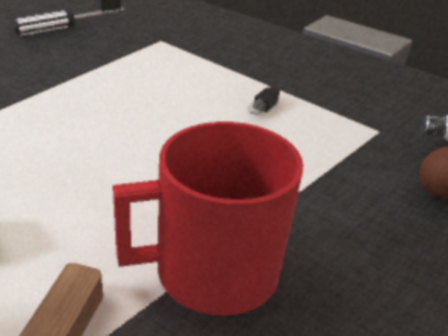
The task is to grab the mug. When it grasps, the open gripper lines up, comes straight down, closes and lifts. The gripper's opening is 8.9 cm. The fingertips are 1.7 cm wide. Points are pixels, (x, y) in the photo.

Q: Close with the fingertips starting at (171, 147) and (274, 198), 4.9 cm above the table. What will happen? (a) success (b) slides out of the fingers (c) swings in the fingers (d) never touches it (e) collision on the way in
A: e
